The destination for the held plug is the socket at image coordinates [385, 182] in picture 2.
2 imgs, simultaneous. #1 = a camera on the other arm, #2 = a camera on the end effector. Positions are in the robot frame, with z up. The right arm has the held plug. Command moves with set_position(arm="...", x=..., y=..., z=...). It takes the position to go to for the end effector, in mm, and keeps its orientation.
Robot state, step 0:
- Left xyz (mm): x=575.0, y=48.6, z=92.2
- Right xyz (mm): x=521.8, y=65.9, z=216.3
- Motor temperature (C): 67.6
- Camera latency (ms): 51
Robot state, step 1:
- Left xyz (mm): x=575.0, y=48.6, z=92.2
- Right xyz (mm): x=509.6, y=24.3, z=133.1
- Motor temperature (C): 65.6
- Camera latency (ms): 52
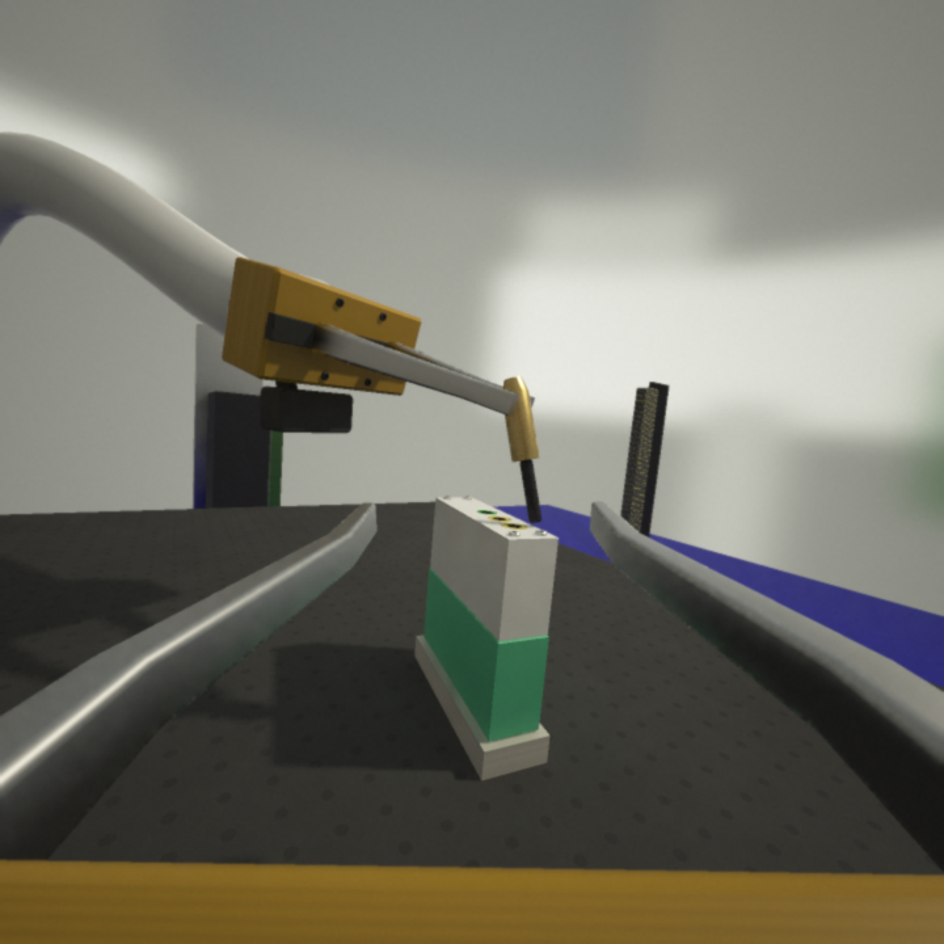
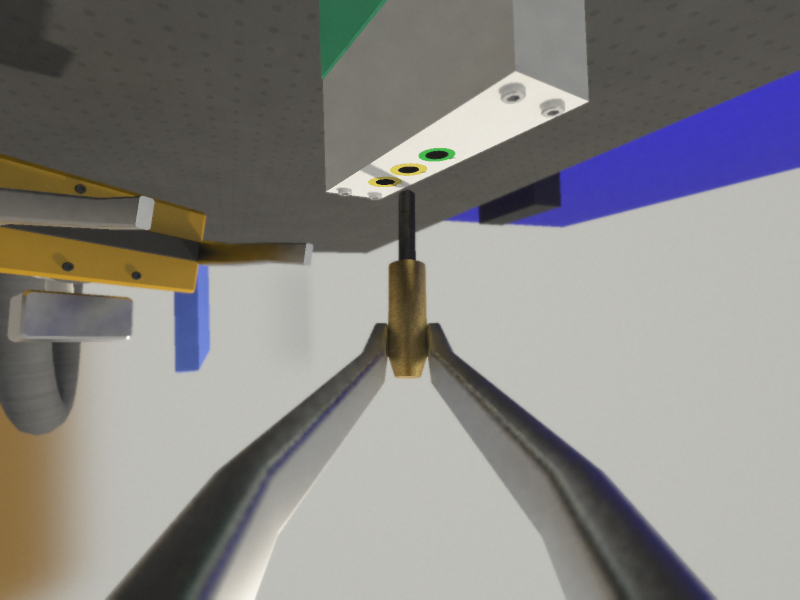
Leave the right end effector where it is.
set_position(arm="right", x=509.6, y=24.3, z=133.1)
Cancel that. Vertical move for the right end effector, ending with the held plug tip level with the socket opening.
set_position(arm="right", x=509.6, y=24.3, z=130.9)
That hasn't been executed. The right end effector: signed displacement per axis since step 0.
x=-12.2, y=-41.6, z=-83.2
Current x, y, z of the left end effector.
x=575.0, y=48.6, z=92.2
